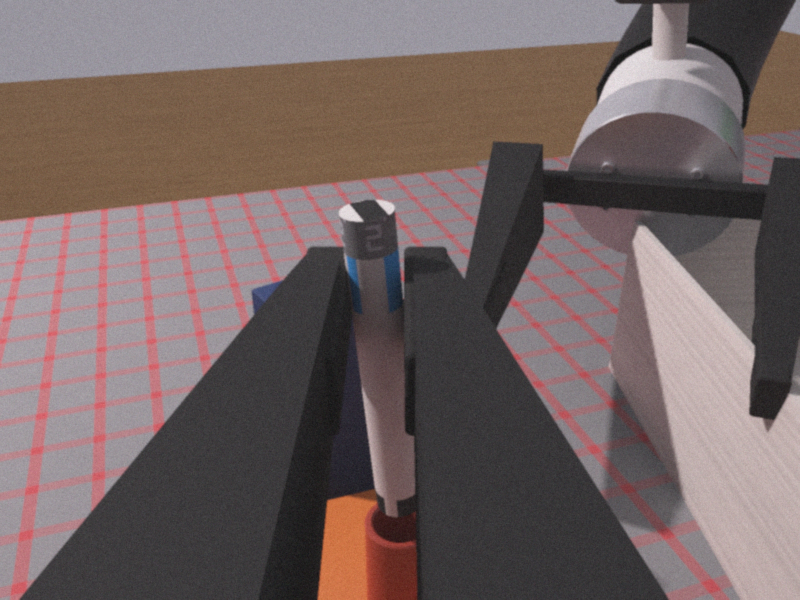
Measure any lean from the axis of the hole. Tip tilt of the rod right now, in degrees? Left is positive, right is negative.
-5°

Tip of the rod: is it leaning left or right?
Right.
